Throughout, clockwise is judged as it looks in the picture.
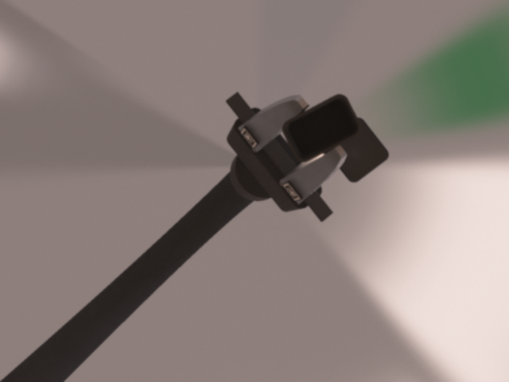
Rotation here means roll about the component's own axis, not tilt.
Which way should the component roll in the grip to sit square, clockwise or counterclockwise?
Counterclockwise
